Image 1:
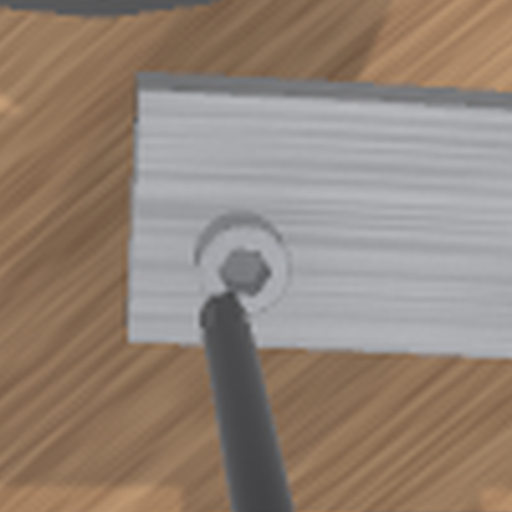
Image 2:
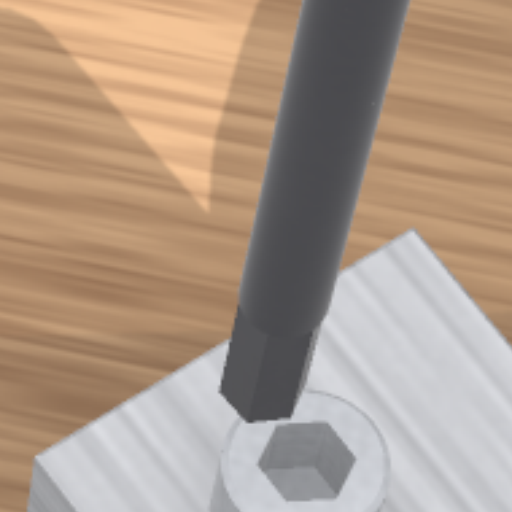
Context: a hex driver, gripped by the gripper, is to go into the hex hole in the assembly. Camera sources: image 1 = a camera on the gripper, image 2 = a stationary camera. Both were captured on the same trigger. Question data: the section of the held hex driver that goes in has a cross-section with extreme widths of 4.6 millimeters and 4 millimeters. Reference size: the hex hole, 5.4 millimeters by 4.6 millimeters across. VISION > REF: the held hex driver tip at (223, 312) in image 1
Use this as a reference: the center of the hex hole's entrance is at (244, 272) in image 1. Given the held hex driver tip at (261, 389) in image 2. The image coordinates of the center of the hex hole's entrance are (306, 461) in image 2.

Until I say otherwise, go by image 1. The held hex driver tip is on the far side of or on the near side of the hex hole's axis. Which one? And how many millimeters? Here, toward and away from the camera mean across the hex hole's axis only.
1 mm to the far side
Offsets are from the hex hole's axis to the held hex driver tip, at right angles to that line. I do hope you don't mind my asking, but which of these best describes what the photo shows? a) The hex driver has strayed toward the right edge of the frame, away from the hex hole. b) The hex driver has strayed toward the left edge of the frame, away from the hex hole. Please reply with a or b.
b
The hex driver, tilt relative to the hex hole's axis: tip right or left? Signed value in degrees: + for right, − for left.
0
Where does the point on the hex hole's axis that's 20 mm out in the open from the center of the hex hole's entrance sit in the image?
(259, 331)
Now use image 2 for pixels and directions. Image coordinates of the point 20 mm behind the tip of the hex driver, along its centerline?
(308, 196)
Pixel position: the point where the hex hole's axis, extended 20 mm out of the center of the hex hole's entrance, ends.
(355, 280)
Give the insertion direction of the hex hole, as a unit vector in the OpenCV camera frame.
[0.03, 0.37, 0.93]
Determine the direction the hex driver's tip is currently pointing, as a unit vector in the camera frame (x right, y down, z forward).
[0.03, 0.37, 0.93]
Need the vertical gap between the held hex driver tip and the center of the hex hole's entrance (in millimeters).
7
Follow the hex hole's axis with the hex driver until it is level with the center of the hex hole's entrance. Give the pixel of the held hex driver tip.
(247, 448)
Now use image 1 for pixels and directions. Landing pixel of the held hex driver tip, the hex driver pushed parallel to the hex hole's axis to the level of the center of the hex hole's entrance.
(219, 292)
